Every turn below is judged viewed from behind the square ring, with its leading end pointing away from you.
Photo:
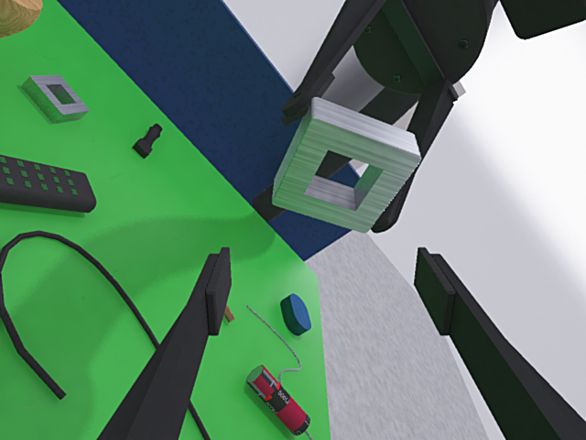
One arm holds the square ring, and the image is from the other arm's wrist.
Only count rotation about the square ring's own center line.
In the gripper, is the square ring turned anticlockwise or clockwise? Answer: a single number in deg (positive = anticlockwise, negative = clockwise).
-31
